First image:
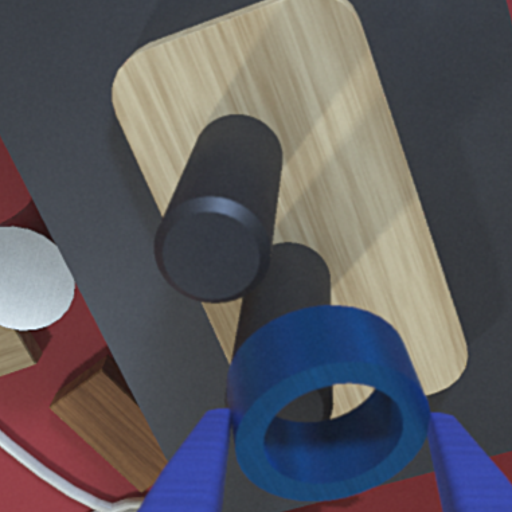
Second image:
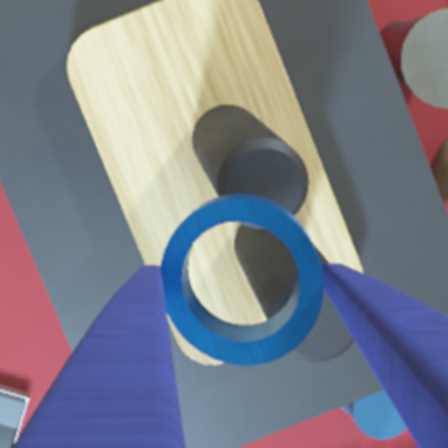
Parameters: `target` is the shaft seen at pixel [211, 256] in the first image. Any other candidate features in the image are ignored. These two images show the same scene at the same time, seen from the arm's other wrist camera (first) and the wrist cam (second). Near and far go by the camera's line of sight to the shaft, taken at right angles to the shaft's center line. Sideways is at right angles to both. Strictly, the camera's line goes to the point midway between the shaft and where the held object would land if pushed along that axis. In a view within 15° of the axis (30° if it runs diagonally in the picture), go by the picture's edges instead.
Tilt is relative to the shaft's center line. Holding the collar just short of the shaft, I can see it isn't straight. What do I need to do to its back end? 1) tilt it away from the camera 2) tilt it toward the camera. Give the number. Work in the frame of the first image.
2
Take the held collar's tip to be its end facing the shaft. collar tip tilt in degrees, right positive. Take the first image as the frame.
-12
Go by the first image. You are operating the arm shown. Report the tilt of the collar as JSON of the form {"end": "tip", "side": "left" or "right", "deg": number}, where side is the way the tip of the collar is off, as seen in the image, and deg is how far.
{"end": "tip", "side": "left", "deg": 12}
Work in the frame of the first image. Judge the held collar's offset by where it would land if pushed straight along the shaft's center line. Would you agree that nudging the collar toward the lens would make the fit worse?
No
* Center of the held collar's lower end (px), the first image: [317, 375]
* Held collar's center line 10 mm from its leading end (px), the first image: [329, 417]
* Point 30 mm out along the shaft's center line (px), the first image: [187, 342]
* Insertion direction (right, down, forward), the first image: [0.03, -0.39, 0.92]
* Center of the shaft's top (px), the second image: [318, 322]
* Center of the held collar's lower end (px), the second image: [242, 269]
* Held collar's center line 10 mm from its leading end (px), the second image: [240, 277]
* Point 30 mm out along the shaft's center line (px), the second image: [360, 387]
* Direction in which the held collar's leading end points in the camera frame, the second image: [0.19, 0.11, 0.98]
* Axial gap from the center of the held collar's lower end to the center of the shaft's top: 11.3 mm
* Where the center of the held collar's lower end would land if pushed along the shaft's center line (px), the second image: [233, 251]
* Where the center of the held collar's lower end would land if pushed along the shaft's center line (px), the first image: [318, 342]
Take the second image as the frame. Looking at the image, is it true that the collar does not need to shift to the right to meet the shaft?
No
